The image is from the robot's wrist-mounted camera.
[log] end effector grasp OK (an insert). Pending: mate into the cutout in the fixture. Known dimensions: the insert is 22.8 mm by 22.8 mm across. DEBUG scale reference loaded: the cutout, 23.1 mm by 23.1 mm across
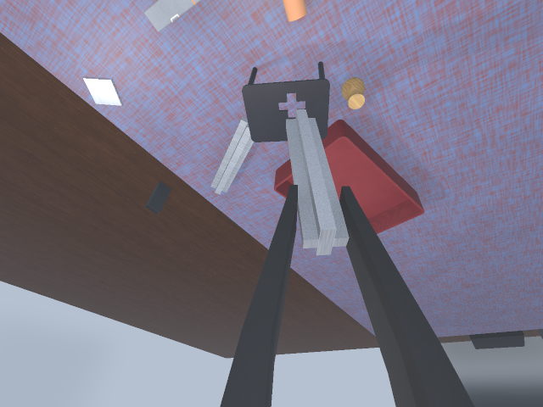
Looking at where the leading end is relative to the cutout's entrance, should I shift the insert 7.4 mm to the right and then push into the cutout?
No. That move goes the wrong way. Swing the insert's rear end 7° to the left, pivoting on its leading end. Twist it 4° anticlockwise, as seen from its rear end. Move the insert 7.4 mm to the left. Then slide it straight in.
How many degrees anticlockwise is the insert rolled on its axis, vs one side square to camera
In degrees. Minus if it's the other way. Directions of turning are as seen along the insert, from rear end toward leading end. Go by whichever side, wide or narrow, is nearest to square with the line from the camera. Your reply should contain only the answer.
-13
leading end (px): [300, 122]
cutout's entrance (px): [292, 106]
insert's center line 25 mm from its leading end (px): [304, 140]
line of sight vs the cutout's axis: 28°
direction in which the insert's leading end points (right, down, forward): [-0.04, -0.74, 0.67]
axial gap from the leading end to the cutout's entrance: 26.0 mm
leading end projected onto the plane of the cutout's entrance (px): [300, 106]
